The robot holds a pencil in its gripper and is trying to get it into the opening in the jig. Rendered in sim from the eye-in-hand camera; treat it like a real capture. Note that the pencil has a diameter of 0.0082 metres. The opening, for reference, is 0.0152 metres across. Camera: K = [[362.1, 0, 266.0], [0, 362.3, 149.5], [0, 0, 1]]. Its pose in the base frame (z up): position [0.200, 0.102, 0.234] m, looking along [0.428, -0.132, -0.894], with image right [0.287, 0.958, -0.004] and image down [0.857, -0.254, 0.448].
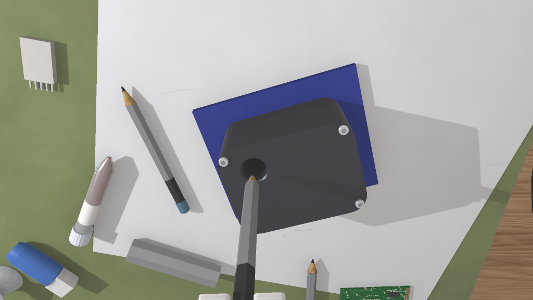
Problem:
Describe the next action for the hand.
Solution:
It's lined up and straight, so guide it straight in.
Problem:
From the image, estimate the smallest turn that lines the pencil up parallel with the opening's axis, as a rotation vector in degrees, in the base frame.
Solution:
[0, 0, 0]
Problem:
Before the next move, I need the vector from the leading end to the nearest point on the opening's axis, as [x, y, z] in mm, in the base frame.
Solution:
[1.2, 0.1, 0.0]
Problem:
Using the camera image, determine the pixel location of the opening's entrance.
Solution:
(254, 170)
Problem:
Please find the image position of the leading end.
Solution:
(252, 174)
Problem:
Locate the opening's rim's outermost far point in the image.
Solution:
(253, 181)
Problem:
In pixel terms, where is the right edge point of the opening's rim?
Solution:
(266, 171)
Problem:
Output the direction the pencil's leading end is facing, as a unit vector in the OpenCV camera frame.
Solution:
[0.01, -0.45, 0.89]
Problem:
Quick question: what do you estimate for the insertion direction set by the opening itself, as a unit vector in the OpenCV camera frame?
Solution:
[0.00, -0.45, 0.89]
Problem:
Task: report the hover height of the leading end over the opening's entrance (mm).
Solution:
6.9 mm
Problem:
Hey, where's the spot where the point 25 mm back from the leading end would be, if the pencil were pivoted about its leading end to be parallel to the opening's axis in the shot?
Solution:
(250, 199)
